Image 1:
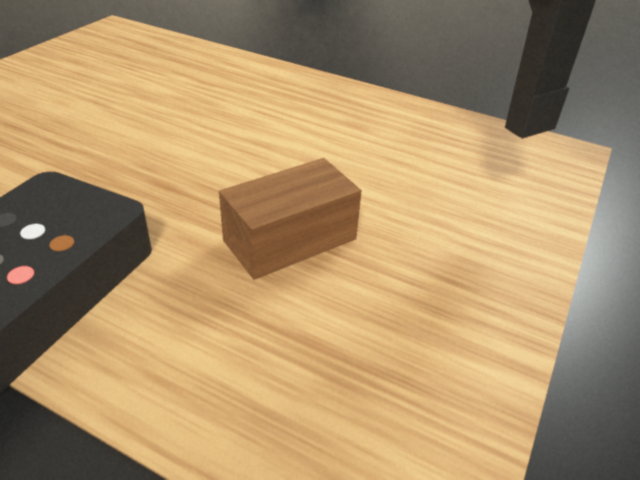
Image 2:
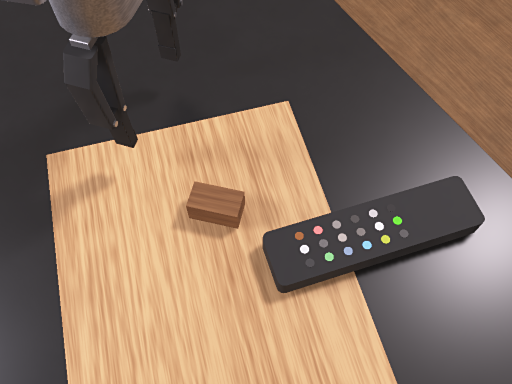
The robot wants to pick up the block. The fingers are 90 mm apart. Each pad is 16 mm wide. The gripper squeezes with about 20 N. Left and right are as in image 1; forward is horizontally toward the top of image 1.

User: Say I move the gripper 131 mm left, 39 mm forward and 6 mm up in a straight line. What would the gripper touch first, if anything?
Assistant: Nothing
